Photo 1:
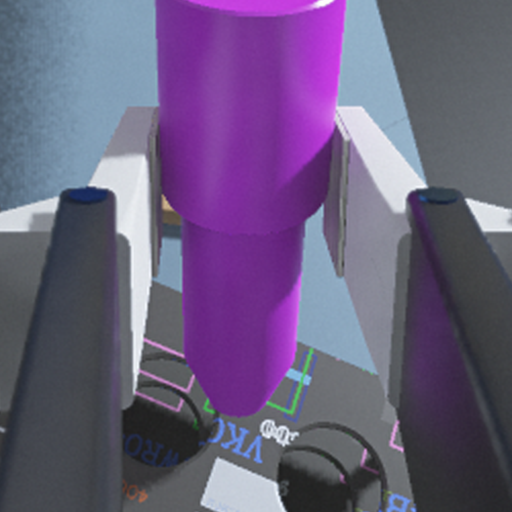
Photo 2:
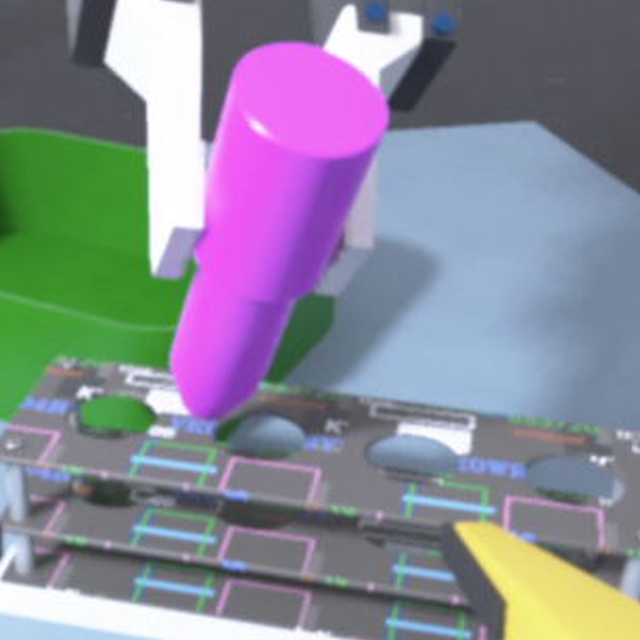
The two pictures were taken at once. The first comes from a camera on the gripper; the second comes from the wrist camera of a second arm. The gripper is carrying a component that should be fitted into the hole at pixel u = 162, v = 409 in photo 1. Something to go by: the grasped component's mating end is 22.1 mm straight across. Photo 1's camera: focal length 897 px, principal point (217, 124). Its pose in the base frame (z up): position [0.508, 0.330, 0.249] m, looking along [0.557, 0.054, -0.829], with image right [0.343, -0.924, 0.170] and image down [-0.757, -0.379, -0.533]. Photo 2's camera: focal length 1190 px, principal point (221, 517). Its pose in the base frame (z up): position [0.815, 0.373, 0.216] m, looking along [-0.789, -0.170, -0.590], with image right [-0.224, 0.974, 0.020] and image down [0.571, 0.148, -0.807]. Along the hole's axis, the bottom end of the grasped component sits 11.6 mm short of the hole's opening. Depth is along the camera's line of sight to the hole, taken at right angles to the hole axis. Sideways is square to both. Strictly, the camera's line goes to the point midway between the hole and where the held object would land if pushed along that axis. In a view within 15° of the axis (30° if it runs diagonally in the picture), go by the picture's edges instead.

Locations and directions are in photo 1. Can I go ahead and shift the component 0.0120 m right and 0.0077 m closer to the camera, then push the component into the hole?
No. That move goes the wrong way. Tilt the component's top 19° right and 18° closer to the camera, pivoting on its tip. Shift the component 0.0120 m left and 0.0077 m closer to the camera. Then push it straight in.
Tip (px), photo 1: (237, 392)
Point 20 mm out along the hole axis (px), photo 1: (174, 381)
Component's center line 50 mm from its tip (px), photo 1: (243, 199)
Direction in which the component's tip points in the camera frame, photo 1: [-0.01, 0.84, 0.55]
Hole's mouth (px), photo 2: (260, 434)
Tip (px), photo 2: (205, 399)
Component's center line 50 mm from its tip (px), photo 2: (254, 260)
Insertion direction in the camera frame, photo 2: [-0.02, 0.81, 0.59]
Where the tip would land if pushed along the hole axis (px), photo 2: (205, 439)
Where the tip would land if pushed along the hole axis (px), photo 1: (227, 407)
